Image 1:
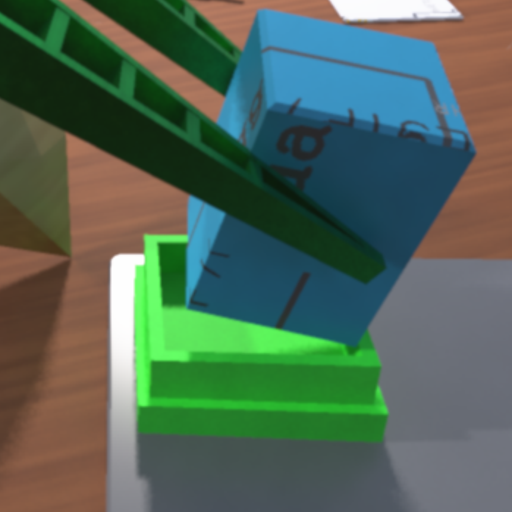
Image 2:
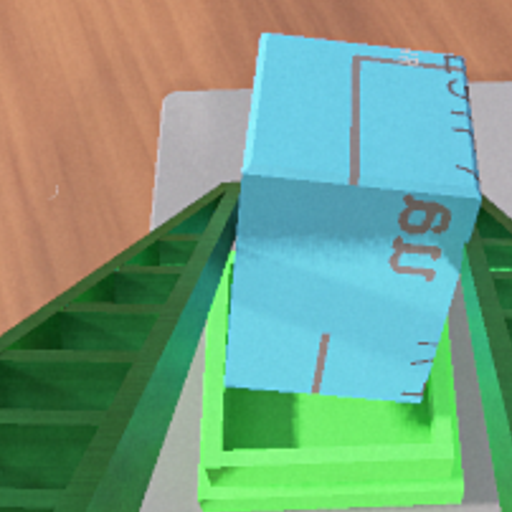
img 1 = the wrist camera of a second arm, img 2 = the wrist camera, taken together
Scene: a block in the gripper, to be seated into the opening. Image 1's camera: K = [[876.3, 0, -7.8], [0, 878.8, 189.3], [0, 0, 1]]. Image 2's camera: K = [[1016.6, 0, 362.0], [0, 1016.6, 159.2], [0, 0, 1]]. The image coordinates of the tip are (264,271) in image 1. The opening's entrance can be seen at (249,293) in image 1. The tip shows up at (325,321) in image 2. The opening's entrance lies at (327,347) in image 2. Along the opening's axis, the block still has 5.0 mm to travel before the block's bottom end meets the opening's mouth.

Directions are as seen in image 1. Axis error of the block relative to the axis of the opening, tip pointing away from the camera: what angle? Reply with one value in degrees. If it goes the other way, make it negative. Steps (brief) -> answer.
If it were straight, the block would be seen about 54° from end-on
It's seen about 49° from end-on
Its tail end leans 54 - 49 = 5° nearer to the camera, so its tip points further from the camera
Final answer: 5
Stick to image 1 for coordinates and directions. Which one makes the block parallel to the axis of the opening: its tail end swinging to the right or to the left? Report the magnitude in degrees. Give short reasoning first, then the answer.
Tip at (264,271)
30 mm back along its center line: (324,144)
If it were straight, that would be at (280,127)
The difference has a component of 45.2 px to the right
At about 6.42 px/mm, that's 45.2 / 6.42 = 7.0 mm
Its tail end leans asin(7.0 / 30) = 13° that way, so its tip points to the left
Final answer: left, 13°
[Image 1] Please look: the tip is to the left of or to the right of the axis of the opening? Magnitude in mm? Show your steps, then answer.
Tip at (264,271), opening at (249,293)
Gap along the axis ≈ 5.0 mm
Pushed straight in, it lands at (261,293)
Its miss has a component of 12.0 px to the right
Scale that way ≈ 5.58 px/mm
Offset = 12.0 / 5.58 = 2.2 mm
Final answer: right, 2.2 mm
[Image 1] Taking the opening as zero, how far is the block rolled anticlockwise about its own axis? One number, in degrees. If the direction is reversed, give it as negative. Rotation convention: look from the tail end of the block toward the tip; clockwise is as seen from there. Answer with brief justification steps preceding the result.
Across its tip, its midline runs from (190,255) to (338,287)
Matched to the opening, that would run from (191,258) to (337,284)
So it's rolled about 3° clockwise
Final answer: -3
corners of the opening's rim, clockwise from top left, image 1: (157,241), (323,243), (362,355), (164,350)
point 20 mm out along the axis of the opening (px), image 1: (259,203)
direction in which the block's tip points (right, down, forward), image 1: [-0.12, 0.75, 0.65]
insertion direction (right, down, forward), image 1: [0.07, 0.85, 0.52]
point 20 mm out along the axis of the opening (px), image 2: (323,288)
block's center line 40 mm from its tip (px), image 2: (359,131)
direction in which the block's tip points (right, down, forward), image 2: [-0.14, 0.74, 0.66]
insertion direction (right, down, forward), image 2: [0.00, 0.59, 0.81]
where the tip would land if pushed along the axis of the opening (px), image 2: (326,335)
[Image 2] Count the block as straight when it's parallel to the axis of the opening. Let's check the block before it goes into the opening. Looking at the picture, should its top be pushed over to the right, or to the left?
Left
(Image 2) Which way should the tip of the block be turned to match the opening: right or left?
Right
